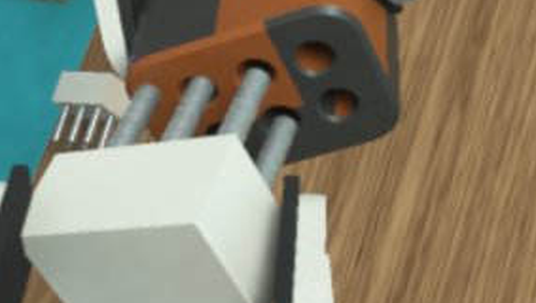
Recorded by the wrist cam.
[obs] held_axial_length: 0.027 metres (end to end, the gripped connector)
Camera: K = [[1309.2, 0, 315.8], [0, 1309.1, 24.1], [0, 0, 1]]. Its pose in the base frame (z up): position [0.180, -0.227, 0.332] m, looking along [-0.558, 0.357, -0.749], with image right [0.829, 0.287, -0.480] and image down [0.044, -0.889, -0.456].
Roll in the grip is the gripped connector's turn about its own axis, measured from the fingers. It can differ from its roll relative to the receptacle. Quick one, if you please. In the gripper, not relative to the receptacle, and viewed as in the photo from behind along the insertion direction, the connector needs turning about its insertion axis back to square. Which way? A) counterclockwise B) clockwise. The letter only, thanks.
B
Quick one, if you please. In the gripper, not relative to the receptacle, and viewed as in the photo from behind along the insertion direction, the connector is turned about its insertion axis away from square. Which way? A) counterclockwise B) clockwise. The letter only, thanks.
A
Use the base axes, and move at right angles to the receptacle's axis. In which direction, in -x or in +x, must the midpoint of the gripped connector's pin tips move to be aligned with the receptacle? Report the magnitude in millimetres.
+x, 5.1 mm
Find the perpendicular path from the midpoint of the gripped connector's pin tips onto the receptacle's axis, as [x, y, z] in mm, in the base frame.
[5.1, 1.4, -3.4]
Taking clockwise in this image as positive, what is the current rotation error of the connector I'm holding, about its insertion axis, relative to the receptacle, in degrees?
-2°
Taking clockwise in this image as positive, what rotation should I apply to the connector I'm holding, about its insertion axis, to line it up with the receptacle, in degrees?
+2°
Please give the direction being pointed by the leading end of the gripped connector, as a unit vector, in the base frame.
[-0.20, 0.91, -0.37]
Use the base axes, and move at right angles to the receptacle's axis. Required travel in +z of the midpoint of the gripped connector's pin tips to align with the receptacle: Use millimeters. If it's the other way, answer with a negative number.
-3.4
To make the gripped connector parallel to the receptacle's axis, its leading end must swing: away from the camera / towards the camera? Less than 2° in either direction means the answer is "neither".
away
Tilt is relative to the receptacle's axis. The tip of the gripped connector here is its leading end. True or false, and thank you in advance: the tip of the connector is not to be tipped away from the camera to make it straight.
False
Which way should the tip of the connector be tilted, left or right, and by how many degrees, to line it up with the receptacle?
Left, 13 degrees
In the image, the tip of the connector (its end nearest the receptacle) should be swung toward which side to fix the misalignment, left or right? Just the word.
left
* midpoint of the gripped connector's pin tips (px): [216, 108]
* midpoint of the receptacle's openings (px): [268, 99]
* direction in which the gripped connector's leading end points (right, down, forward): [0.27, -0.65, 0.71]
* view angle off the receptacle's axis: 40°
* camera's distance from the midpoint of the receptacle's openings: 16.7 cm
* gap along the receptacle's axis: 2.7 mm
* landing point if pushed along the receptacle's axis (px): [218, 95]
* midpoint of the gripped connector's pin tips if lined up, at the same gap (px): [266, 113]
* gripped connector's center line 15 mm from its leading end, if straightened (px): [204, 192]
